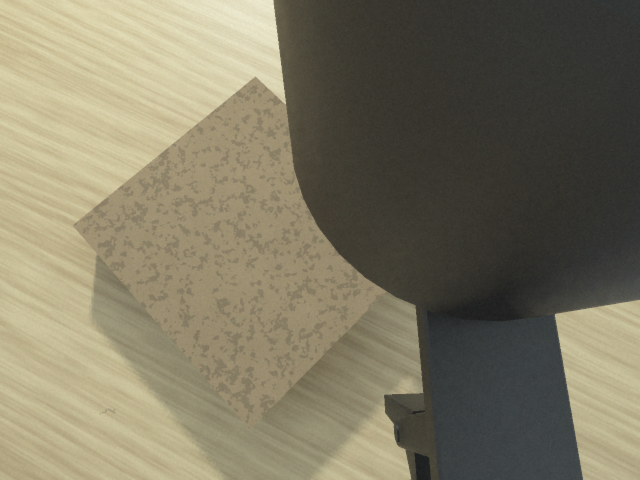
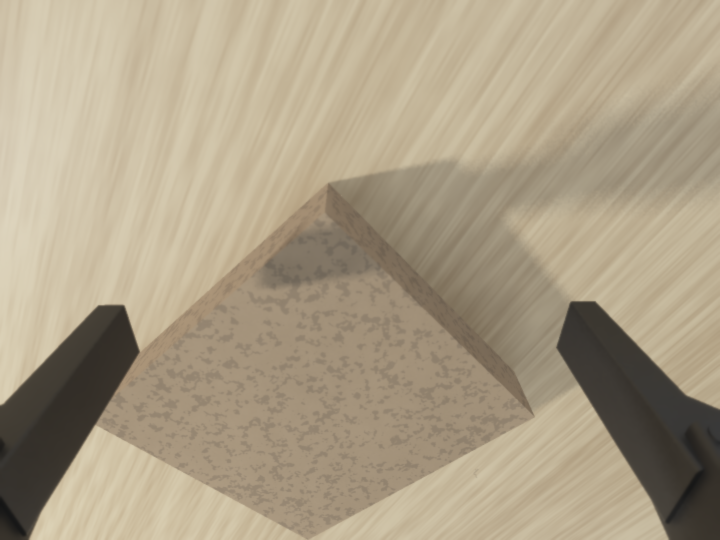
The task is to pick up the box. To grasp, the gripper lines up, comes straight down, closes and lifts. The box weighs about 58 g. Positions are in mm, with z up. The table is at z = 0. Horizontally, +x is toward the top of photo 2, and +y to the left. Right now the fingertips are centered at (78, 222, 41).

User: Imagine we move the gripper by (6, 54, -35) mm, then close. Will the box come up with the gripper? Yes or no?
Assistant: No
